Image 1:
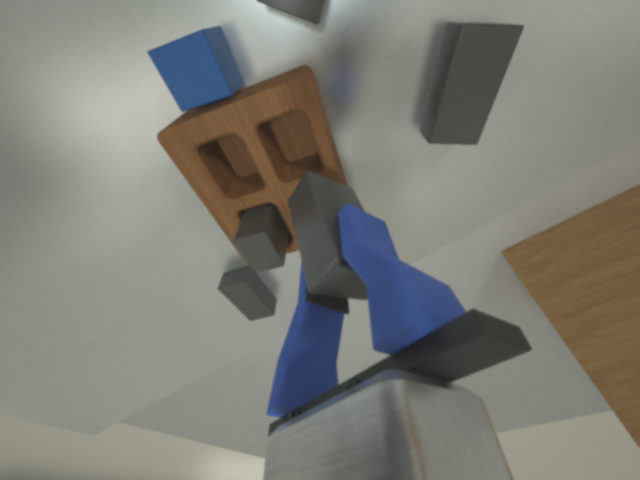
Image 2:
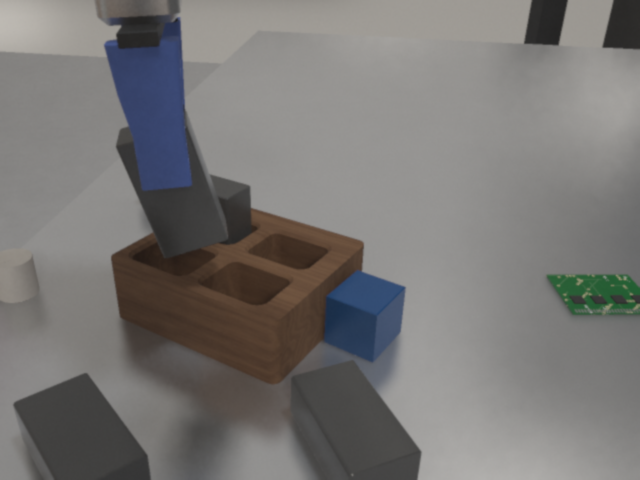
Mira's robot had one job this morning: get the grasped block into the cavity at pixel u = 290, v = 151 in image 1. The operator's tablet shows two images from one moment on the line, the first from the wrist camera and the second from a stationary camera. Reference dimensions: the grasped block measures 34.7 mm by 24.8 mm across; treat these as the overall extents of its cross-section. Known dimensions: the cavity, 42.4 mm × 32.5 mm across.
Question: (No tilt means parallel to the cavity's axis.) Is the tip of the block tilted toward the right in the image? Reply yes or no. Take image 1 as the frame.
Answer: no
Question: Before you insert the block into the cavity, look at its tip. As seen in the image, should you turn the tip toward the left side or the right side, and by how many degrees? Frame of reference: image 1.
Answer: The right side, 14 degrees
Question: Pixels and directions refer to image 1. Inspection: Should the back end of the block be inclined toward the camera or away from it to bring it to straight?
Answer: The back end should be inclined 4° toward the camera.
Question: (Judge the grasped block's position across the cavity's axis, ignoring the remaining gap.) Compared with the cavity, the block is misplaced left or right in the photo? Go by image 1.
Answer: Right
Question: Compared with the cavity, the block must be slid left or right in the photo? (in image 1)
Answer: Left
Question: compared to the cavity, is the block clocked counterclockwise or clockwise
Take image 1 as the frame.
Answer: counterclockwise
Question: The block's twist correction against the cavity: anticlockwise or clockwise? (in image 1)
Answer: The twist correction is clockwise.
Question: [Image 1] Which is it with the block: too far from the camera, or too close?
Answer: Too far from the camera, 14 mm.
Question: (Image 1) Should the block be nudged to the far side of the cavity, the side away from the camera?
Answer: No
